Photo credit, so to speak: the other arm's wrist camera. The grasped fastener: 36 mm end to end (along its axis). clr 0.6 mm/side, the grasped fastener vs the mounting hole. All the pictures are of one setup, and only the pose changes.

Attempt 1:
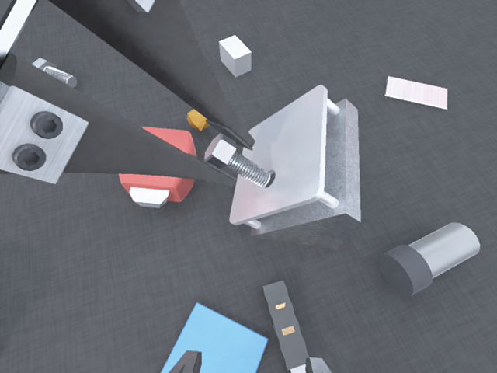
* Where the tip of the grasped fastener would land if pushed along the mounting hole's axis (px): (266, 181)
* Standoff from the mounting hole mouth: 1.4 mm

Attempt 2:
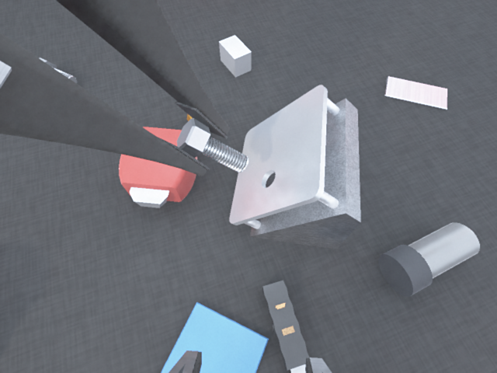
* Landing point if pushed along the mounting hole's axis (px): (267, 178)
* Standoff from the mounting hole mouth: 17.6 mm

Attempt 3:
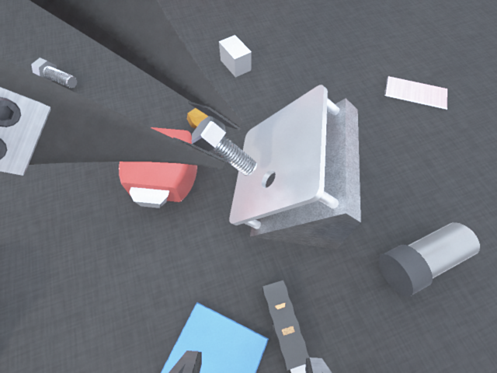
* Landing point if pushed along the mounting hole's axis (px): (266, 177)
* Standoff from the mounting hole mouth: 11.6 mm

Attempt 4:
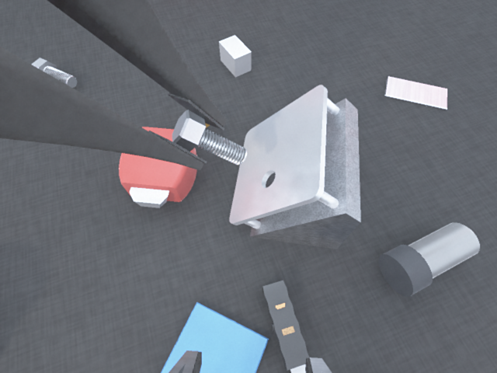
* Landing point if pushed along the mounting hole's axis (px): (272, 175)
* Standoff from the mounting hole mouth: 22.1 mm
